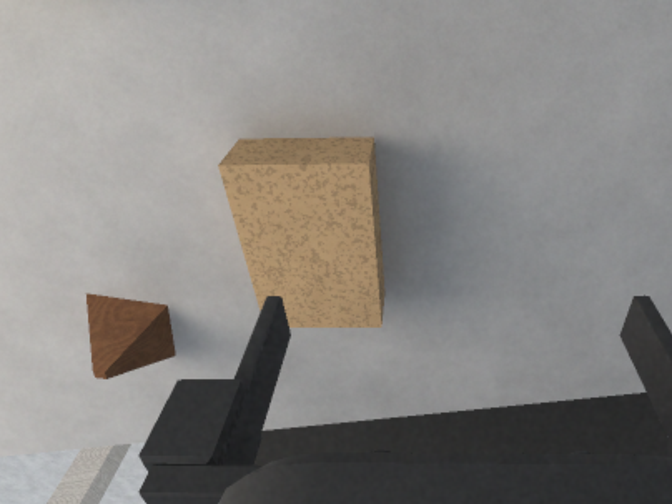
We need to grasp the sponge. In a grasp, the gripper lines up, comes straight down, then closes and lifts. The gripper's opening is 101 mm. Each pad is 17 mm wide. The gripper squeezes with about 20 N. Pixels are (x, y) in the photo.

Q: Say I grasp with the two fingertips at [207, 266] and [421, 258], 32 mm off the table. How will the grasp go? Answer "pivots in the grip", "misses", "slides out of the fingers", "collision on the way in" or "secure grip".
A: misses
